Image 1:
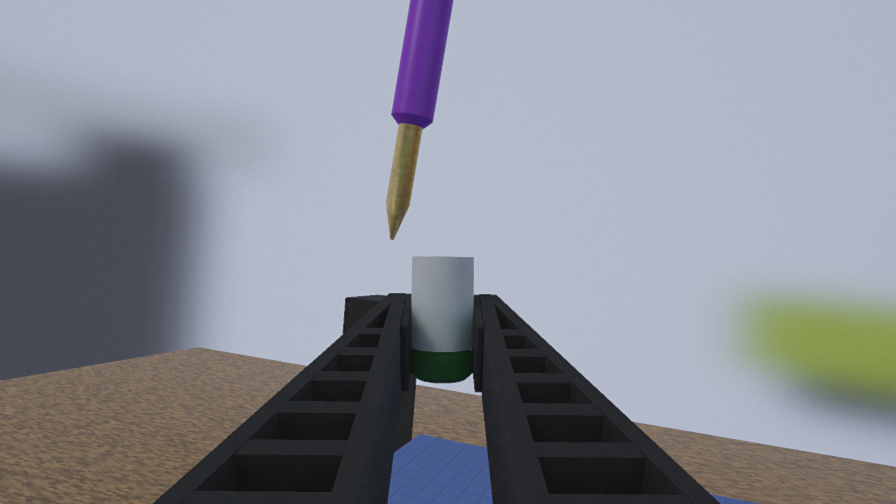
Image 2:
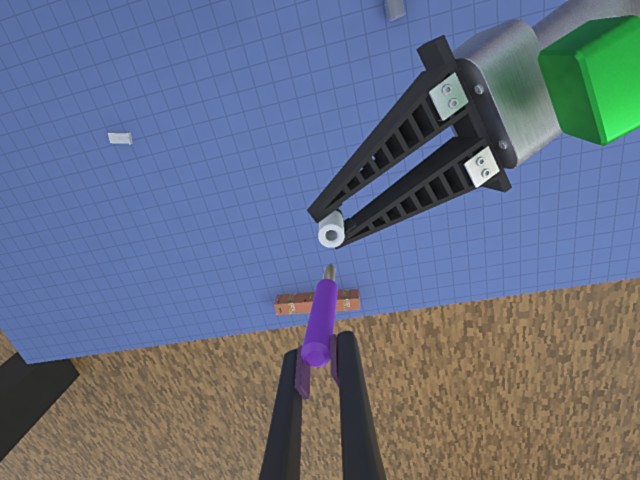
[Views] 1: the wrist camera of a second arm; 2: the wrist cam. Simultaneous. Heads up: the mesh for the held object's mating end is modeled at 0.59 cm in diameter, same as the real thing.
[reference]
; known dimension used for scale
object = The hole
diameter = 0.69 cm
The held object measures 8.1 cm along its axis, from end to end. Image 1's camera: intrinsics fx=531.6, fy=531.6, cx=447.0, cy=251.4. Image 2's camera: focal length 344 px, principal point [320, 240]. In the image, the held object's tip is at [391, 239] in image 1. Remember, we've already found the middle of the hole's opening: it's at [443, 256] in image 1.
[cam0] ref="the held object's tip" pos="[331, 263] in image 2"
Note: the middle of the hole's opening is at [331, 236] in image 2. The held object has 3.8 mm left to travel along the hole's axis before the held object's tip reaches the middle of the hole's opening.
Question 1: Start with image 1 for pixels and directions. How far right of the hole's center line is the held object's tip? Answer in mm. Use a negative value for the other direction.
-12

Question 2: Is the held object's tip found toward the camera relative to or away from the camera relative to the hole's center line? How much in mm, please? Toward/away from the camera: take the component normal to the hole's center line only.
Away, 9 mm

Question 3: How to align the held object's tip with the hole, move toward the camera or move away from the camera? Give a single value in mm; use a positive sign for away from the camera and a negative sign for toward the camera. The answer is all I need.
-9

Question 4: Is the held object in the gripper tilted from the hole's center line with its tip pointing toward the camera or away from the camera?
Away

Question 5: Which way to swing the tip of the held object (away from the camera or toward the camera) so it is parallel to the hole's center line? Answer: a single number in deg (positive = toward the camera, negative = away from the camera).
2

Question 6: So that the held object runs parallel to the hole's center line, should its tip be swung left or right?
Right

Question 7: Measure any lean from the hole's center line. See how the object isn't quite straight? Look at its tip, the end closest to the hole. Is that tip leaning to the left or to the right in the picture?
Left
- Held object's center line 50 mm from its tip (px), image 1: [426, 35]
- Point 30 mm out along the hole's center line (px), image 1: [444, 124]
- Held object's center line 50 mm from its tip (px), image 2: [323, 310]
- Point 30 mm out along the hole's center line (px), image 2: [331, 265]
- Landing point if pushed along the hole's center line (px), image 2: [331, 260]
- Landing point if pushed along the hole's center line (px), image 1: [391, 255]
